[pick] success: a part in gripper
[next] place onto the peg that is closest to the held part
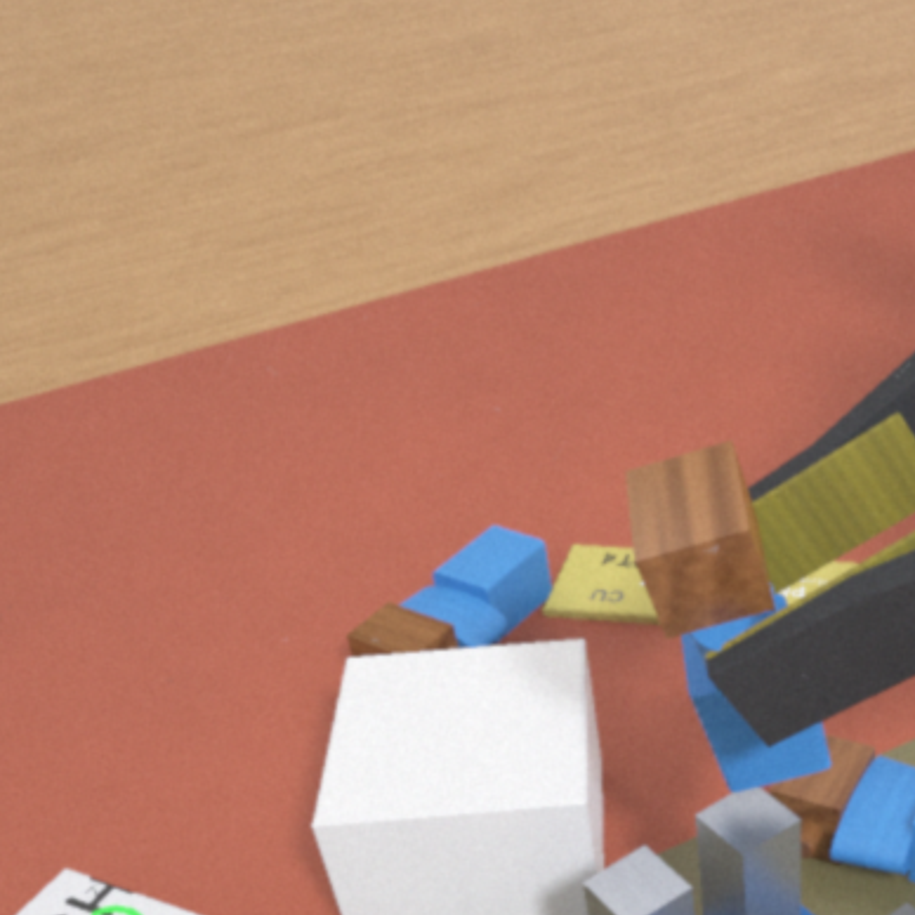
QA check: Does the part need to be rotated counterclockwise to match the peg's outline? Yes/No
Yes
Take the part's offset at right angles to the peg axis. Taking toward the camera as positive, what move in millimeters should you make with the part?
4.6 mm
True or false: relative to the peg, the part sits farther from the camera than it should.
True
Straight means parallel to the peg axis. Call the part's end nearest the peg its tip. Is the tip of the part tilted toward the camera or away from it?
away
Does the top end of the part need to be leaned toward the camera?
No
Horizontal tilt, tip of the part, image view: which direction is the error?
Right
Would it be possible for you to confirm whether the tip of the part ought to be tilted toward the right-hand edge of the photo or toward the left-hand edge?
It ought to be tilted toward the left-hand edge.
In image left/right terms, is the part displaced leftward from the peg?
No
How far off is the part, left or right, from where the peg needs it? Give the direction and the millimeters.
4.8 mm right
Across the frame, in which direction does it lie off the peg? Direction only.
right
